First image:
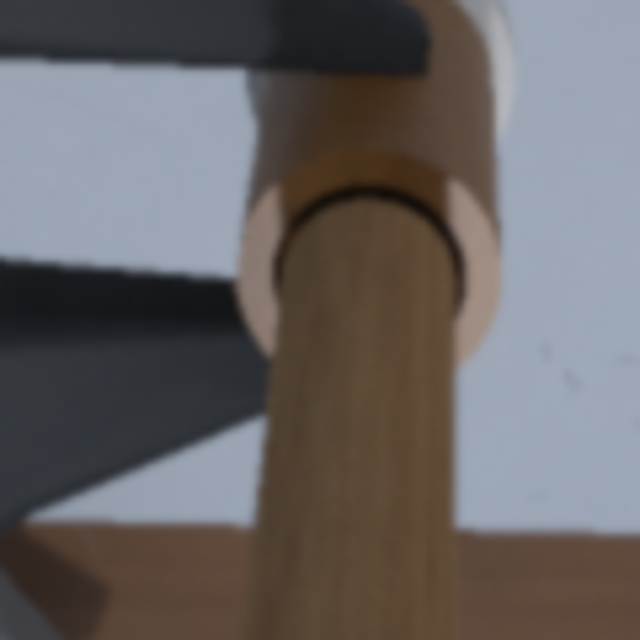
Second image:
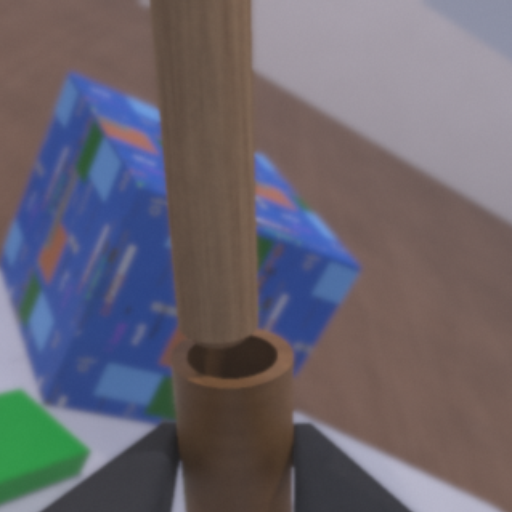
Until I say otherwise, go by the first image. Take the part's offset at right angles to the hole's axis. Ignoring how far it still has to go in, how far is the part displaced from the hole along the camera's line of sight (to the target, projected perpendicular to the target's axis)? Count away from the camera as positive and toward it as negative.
-2 mm
